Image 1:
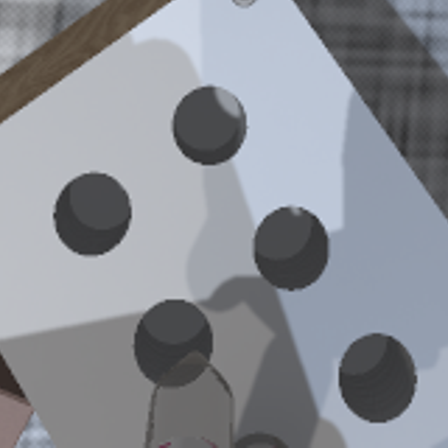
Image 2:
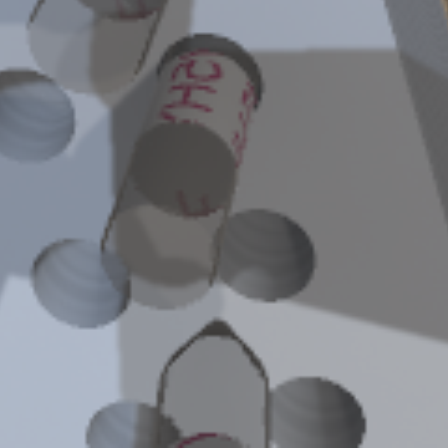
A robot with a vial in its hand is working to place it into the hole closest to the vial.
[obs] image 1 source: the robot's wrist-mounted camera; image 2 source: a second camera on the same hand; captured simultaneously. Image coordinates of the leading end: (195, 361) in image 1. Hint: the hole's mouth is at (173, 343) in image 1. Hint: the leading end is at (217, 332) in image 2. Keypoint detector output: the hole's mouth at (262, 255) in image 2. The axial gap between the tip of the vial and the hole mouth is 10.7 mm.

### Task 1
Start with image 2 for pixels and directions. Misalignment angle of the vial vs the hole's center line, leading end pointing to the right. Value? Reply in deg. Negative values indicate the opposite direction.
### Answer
-5

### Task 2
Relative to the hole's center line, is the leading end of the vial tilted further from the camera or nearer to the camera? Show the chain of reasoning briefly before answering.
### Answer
If it were straight, the vial would be seen about 44° from end-on
It's seen about 31° from end-on
Its back end leans 44 - 31 = 13° nearer to the camera, so its leading end points further from the camera
=> further

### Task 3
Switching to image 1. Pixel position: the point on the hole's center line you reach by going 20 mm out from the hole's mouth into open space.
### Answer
(171, 394)

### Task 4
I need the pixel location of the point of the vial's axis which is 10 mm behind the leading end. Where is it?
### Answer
(191, 411)

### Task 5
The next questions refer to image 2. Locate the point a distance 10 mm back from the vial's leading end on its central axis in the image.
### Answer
(213, 399)

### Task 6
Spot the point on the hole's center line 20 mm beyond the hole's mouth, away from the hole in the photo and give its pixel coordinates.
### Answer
(232, 421)

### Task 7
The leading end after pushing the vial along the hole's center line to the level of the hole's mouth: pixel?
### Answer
(234, 251)

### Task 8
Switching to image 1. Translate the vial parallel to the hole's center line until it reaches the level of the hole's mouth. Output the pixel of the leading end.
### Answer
(194, 336)

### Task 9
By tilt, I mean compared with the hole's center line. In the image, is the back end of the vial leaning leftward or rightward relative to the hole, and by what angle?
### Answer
Leftward, 3°
